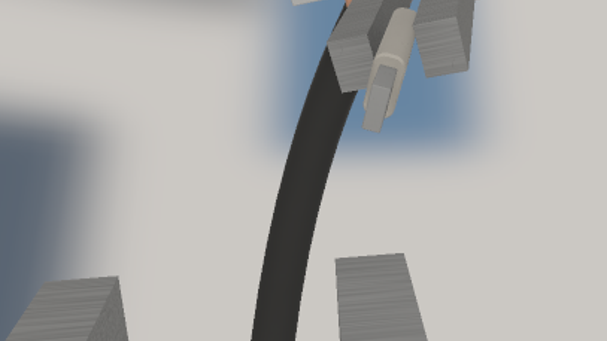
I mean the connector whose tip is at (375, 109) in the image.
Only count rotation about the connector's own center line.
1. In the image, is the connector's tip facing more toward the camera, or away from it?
toward
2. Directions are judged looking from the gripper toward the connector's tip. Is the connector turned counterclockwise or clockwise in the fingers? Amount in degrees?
counterclockwise, 27°
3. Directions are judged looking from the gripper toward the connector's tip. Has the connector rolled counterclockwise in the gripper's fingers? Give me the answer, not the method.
yes
